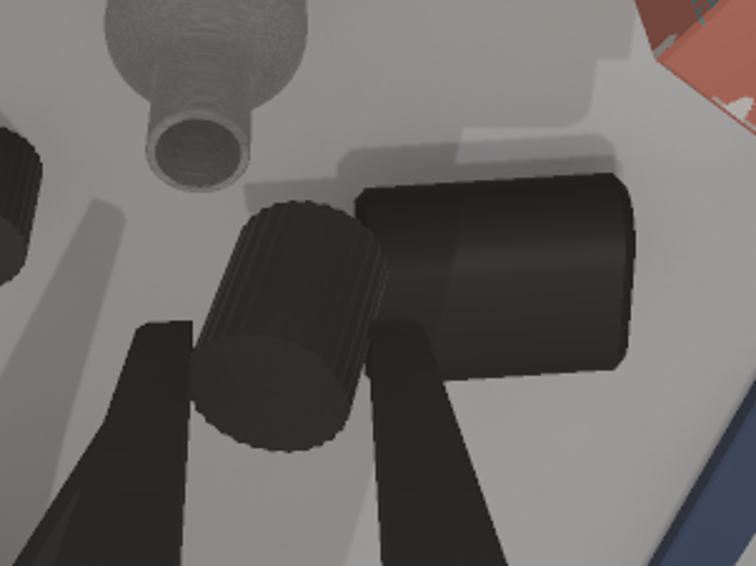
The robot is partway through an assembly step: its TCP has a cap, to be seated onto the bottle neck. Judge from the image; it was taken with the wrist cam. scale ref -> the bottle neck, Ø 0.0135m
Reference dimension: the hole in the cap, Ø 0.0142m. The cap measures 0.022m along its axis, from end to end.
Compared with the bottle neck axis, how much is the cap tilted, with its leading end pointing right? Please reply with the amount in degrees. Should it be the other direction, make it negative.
14
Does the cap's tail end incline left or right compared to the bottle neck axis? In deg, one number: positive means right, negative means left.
-14
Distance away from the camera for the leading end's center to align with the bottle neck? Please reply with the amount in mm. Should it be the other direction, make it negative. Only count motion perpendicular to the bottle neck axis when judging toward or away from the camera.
1.5
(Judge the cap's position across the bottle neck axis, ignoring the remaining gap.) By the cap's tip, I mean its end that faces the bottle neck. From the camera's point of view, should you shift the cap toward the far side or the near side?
The far side
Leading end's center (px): (312, 259)
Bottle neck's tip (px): (198, 153)
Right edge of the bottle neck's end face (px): (250, 154)
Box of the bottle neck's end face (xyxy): [145, 111, 250, 194]
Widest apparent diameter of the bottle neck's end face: 105 px
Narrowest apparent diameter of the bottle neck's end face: 83 px
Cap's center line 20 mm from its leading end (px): (271, 381)
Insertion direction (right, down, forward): [-0.07, -0.62, 0.79]
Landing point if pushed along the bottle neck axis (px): (309, 146)
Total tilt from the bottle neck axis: 14°
